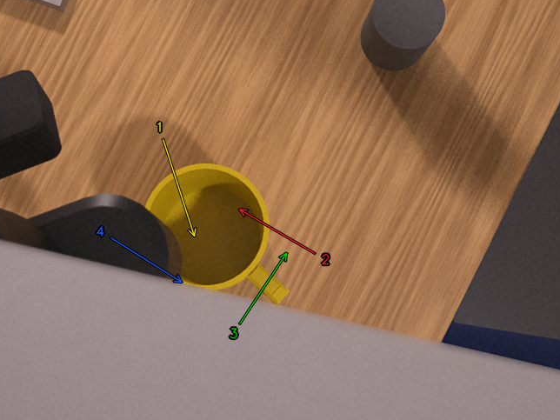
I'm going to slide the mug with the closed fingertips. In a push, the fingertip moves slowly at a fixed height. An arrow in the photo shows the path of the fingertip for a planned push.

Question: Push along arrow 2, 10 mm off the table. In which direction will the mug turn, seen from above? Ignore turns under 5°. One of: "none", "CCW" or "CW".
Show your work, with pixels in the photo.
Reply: The push goes from (314, 253) to (239, 209).
In the photo, it goes mostly left.
The center of mass is at (215, 238).
The push's line passes above the center of mass.
Pushing left, above the center of mass, turns it counterclockwise.
Answer: CCW
